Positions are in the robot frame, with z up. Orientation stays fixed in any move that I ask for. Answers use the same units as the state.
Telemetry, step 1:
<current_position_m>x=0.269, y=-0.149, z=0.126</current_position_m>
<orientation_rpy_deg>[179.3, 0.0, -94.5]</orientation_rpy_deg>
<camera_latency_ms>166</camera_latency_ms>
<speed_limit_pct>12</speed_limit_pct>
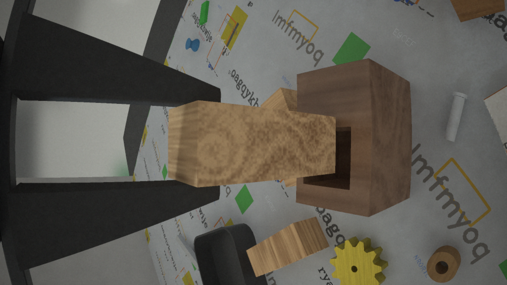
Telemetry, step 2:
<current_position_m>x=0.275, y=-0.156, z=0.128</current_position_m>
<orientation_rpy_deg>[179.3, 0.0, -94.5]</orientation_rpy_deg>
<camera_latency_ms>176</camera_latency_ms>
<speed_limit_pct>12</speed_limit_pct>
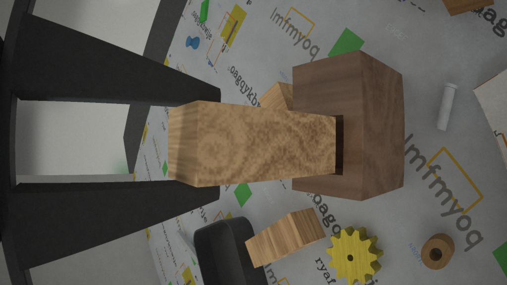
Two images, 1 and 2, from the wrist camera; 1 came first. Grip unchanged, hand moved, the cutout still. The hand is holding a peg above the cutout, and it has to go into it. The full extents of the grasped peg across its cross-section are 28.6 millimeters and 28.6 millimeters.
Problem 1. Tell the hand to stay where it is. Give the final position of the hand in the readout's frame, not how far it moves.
x=0.275, y=-0.156, z=0.128
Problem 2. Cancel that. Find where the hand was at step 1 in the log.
x=0.269, y=-0.149, z=0.126
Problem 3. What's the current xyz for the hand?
x=0.275, y=-0.156, z=0.128
